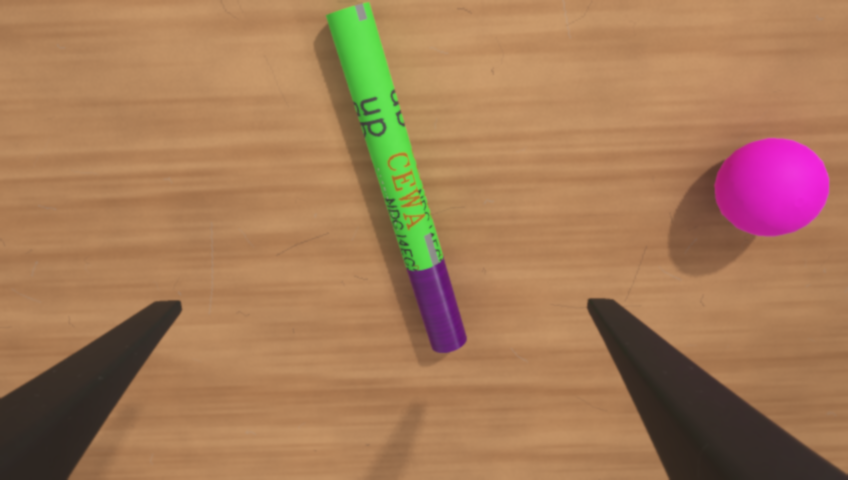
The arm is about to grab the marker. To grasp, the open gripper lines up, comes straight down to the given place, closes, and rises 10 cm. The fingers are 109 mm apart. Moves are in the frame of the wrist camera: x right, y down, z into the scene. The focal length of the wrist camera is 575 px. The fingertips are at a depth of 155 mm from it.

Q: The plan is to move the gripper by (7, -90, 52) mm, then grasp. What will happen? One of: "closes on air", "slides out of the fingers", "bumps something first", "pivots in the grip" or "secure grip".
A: secure grip

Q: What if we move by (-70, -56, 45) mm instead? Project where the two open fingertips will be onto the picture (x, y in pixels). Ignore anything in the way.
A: (36, 130) and (350, 129)

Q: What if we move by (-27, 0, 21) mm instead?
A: (123, 297) and (480, 296)

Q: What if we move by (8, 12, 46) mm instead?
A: (261, 325) and (573, 323)

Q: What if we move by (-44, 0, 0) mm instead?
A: (18, 305) and (424, 303)

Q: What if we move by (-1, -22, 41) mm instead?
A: (229, 228) and (550, 226)

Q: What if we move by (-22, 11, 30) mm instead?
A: (151, 330) and (491, 328)

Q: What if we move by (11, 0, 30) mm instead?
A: (255, 294) and (593, 293)

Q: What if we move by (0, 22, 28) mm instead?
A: (219, 364) and (561, 362)
